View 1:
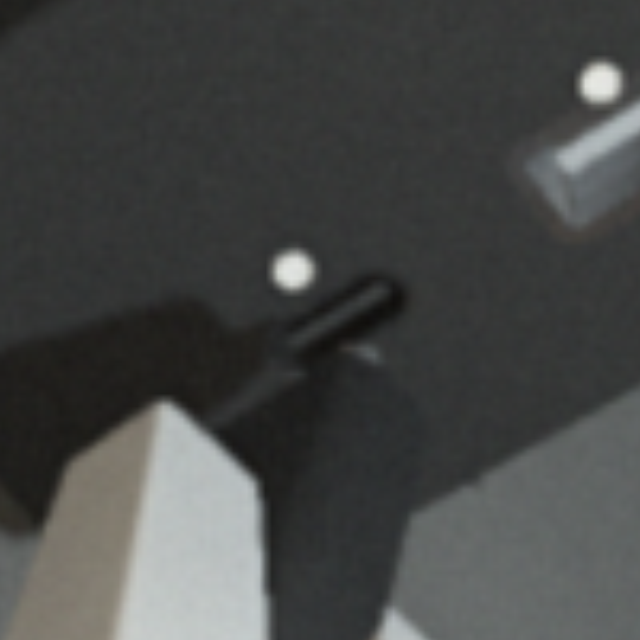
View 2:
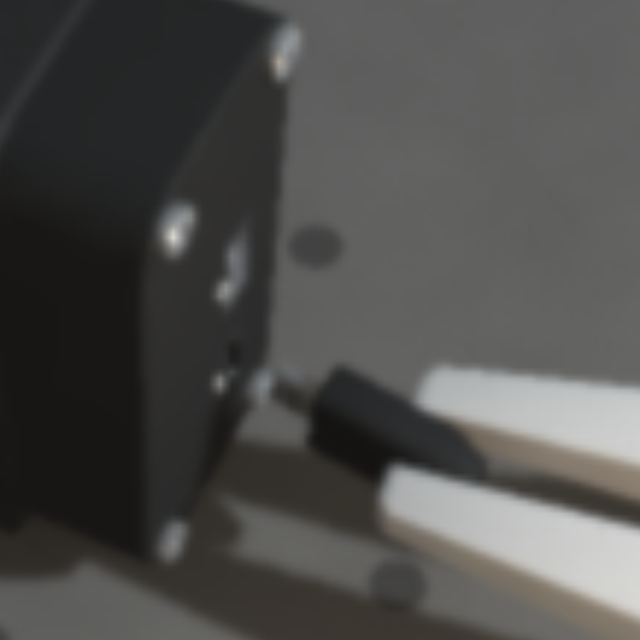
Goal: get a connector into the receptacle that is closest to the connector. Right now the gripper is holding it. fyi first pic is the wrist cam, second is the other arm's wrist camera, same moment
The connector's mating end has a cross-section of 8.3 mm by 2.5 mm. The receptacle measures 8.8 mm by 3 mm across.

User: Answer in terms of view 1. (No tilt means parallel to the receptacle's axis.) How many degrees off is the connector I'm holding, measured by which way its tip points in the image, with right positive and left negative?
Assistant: 6°

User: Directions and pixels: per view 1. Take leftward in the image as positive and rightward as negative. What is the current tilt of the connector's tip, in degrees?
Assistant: -6°

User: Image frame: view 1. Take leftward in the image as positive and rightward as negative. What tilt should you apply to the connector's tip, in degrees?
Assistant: 6°

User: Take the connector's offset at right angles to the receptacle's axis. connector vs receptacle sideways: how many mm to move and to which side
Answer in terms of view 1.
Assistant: 0.7 mm, right
